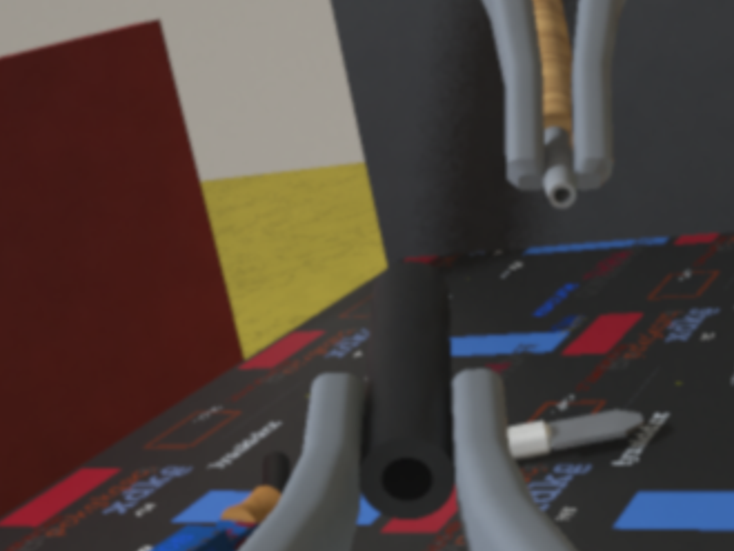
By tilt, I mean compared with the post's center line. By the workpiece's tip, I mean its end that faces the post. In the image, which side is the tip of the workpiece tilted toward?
Left
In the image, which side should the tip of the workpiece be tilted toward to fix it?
Right
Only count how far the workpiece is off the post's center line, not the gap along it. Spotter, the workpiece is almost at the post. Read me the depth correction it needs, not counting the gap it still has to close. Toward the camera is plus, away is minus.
+5.7 mm
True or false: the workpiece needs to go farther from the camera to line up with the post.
False
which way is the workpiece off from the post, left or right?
left
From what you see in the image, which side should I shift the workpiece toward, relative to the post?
The right
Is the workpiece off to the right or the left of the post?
It's off to the left.
